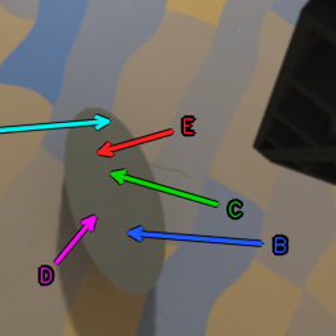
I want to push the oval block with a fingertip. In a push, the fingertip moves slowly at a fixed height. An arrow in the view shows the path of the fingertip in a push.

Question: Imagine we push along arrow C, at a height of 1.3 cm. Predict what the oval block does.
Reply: It slides, and turns counterclockwise by about 30° (seen from above).
